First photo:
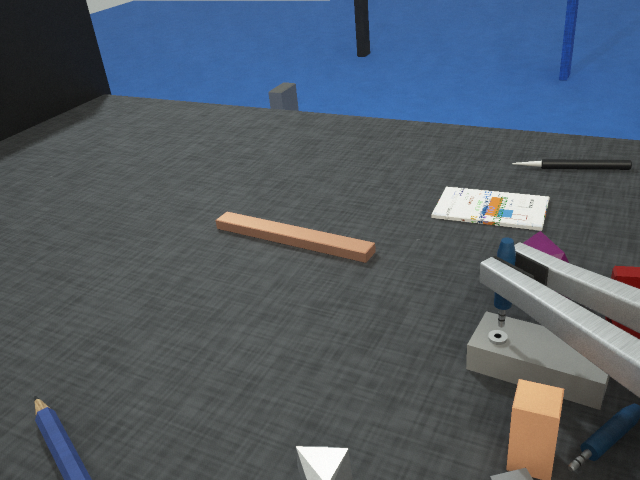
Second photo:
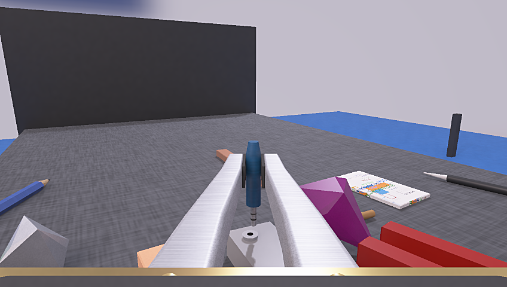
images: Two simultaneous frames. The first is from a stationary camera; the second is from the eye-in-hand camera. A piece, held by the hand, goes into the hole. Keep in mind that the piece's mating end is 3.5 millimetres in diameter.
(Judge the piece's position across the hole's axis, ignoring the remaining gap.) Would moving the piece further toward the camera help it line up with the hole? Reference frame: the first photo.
Yes
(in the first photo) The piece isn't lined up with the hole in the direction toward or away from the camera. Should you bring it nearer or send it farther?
Nearer
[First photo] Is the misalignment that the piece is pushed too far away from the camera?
Yes
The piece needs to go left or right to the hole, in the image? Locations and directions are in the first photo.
Left
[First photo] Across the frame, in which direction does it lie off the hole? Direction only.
right
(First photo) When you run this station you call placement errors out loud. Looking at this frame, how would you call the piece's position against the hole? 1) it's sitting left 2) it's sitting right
2
